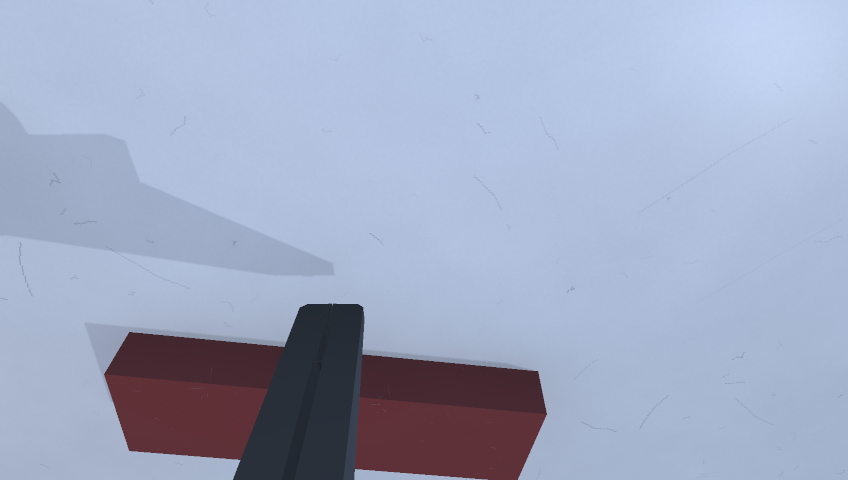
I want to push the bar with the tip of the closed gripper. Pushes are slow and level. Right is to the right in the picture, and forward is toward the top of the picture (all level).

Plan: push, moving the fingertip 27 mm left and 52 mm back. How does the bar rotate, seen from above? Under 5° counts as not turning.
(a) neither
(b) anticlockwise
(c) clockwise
b
